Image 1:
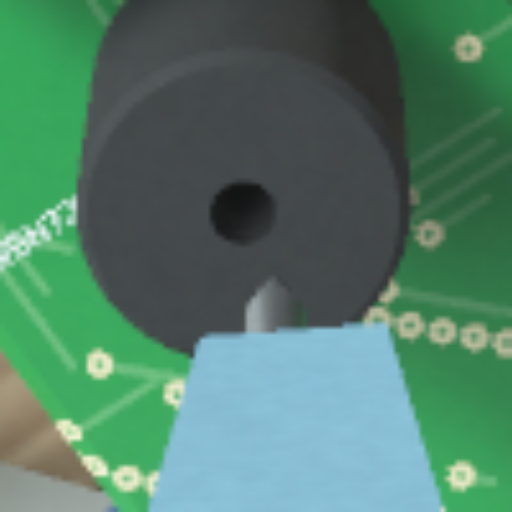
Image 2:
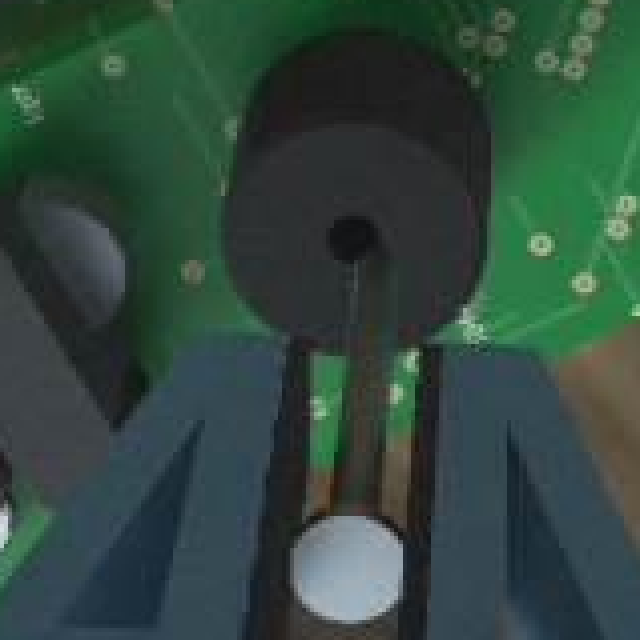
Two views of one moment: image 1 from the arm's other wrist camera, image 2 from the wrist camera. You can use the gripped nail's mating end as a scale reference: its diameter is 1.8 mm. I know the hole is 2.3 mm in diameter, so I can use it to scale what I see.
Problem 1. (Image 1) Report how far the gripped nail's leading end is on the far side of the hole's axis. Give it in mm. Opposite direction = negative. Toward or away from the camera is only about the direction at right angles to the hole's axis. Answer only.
+1
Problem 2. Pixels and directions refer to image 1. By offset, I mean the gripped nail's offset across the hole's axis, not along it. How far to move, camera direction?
1 mm toward the camera.
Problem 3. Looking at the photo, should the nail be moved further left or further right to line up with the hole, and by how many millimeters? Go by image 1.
Further left, 1 mm
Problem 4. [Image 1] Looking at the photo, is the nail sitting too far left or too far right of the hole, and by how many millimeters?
Too far right, 1 mm
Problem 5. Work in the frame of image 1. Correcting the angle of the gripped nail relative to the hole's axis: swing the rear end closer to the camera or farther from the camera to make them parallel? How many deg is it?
0°
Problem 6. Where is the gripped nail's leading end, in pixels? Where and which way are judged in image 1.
(274, 279)
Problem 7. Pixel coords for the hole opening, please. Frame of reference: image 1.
(243, 213)
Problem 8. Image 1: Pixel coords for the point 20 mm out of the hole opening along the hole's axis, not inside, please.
(235, 492)
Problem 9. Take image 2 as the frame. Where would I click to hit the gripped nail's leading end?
(381, 245)
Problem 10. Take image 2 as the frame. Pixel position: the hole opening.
(353, 240)
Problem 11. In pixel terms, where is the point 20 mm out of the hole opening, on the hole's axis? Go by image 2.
(328, 446)
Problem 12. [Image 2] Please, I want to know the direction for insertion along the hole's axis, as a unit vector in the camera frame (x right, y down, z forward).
[0.03, -0.36, 0.93]
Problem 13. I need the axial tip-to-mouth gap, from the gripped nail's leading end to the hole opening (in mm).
3 mm
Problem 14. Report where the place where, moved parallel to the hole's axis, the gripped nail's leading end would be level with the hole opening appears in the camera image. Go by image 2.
(384, 220)
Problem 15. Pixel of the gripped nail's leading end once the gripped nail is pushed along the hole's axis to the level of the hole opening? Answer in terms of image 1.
(274, 245)
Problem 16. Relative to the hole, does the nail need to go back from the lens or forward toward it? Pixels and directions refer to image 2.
Back from the lens, 1 mm.
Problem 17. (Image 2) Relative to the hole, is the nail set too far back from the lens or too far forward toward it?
Too far forward toward the lens, 1 mm.
